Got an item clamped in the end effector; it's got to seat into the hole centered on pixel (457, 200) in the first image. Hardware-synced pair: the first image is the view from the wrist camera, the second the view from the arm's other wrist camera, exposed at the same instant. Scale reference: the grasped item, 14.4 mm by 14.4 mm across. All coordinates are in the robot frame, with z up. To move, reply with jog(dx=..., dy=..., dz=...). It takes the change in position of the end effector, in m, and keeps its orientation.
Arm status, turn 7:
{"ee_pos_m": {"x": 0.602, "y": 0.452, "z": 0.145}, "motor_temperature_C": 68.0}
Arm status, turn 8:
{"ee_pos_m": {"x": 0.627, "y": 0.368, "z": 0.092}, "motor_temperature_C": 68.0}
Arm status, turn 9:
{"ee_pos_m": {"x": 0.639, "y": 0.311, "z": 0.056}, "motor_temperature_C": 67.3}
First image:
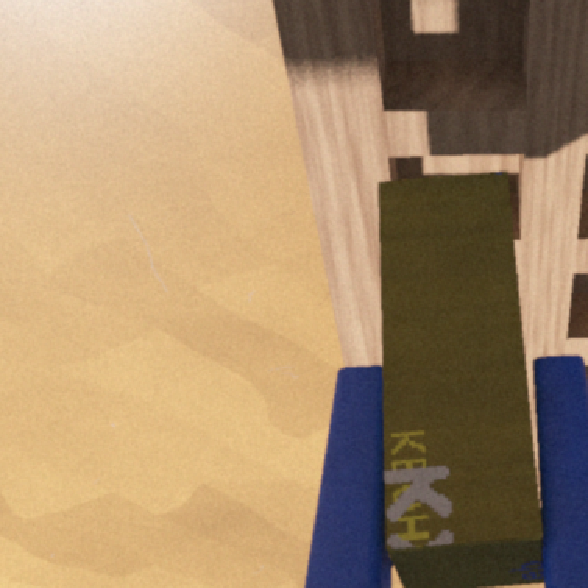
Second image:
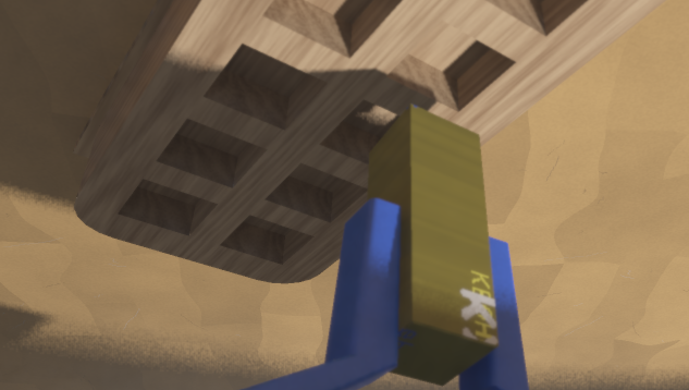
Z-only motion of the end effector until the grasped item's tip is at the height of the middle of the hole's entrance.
jog(dx=0.000, dy=0.000, dz=-0.010)
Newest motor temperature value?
67.3 C
